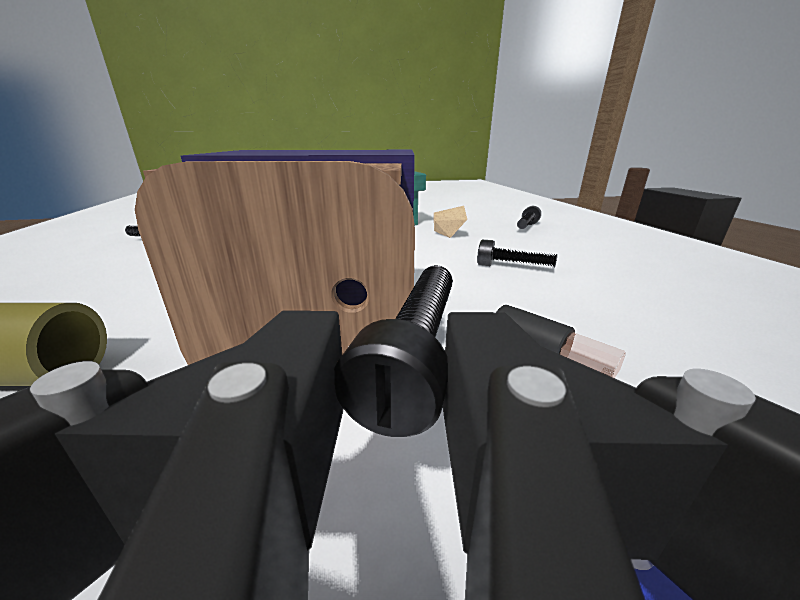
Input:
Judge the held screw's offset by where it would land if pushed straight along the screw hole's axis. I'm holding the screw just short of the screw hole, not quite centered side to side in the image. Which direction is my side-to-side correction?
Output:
Leftward.

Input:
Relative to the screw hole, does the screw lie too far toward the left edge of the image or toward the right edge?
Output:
It lies too far toward the right edge.

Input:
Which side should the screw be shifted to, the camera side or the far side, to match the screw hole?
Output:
The far side, 7.8 mm.

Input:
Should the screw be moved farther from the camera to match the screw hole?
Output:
Yes

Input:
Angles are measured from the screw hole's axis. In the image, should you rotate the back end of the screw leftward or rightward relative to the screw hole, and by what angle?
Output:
Rightward, 14°

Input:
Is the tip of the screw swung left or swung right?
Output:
It's swung right.

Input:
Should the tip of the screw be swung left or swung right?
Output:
It should be swung left.
